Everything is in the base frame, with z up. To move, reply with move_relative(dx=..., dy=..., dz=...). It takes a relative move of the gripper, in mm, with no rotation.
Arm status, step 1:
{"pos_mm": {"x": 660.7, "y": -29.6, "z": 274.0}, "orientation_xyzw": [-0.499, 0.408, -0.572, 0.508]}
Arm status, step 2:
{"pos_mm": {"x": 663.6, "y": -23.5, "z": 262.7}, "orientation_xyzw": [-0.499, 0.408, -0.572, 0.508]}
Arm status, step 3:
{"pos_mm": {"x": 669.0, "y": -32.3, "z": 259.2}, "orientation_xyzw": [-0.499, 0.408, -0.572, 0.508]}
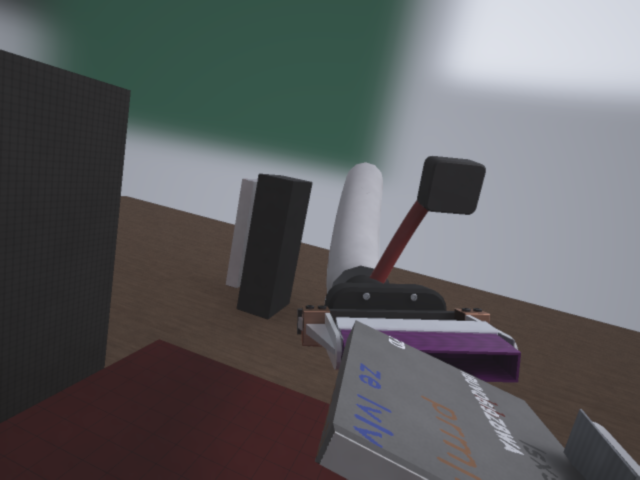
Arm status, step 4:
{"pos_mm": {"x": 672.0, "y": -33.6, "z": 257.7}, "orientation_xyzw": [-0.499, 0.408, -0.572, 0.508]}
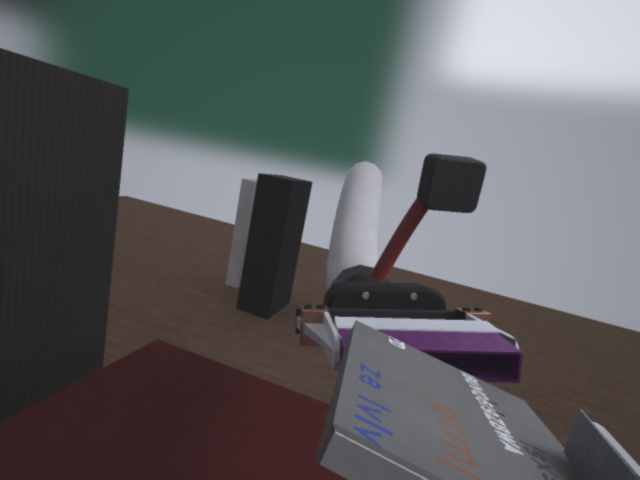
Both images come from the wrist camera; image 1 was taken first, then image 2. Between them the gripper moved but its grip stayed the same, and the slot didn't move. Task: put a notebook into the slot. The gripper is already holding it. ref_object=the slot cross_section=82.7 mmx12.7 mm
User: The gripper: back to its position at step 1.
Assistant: move_relative(dx=-11.3, dy=4.0, dz=16.3)
